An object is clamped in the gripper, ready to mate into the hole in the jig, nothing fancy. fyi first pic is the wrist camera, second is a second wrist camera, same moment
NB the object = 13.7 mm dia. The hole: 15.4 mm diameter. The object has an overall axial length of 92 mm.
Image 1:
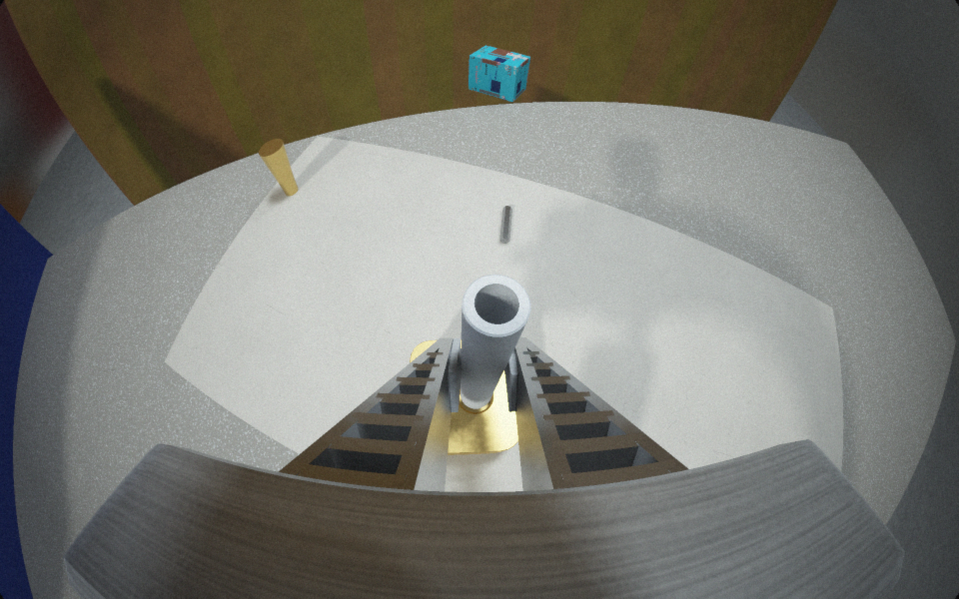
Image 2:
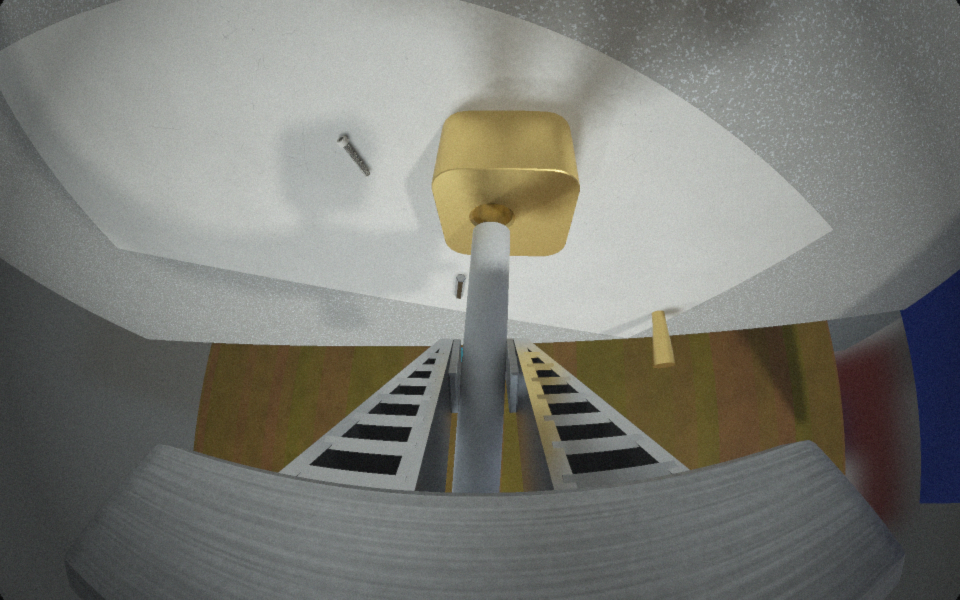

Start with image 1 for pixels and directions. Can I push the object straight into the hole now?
Yes. It's lined up and straight, so push it straight in.
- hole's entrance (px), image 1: [475, 395]
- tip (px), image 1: [475, 393]
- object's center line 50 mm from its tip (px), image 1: [483, 362]
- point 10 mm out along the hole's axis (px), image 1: [476, 391]
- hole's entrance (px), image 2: [492, 218]
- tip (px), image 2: [491, 232]
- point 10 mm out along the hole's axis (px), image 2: [491, 239]
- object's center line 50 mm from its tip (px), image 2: [483, 368]
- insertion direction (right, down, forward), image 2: [0.05, -0.92, 0.40]
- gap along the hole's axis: 7 mm
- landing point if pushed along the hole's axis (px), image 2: [492, 217]
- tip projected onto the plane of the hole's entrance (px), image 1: [475, 396]
